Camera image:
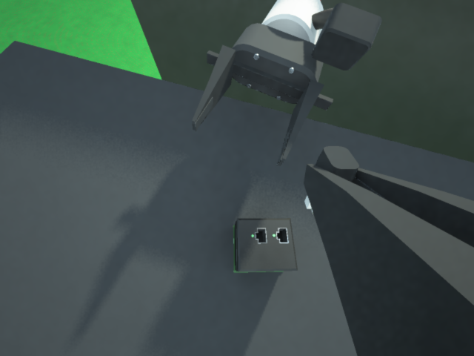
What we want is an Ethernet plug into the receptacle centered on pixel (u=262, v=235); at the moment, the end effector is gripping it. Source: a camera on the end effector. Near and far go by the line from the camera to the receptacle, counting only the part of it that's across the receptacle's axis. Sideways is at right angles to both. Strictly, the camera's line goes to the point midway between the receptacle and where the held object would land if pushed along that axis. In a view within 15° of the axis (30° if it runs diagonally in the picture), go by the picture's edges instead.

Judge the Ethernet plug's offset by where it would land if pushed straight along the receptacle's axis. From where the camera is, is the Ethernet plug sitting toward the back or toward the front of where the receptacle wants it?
back
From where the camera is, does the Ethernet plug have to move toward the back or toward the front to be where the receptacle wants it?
front
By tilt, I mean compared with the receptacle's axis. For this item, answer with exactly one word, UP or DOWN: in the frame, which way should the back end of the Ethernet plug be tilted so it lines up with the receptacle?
DOWN
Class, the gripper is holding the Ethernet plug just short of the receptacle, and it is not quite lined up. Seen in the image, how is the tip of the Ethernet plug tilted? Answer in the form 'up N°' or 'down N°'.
down 19°
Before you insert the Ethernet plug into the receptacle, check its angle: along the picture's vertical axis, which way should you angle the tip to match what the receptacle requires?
Up
